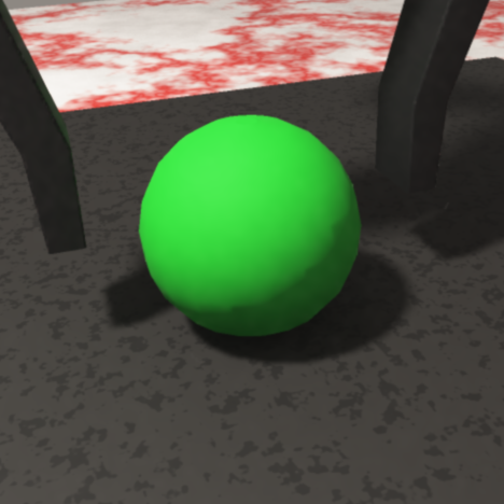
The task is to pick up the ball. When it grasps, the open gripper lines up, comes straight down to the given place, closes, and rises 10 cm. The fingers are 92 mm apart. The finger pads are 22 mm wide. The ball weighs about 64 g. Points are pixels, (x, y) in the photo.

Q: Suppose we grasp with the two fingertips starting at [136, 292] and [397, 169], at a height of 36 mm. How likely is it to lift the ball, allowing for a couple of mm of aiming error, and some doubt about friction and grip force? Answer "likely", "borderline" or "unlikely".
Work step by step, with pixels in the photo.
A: Way in: clear.
The fingers overlap it by 23 mm from their tips.
Width at the pads: 55 mm
Once gripped, the pads press on it about 15° from head-on.
Weight: about 64 g
Center of mass: [250, 225], 15 mm horizontally from the middle of where it's gripped
The pads can hold that.
Answer: likely
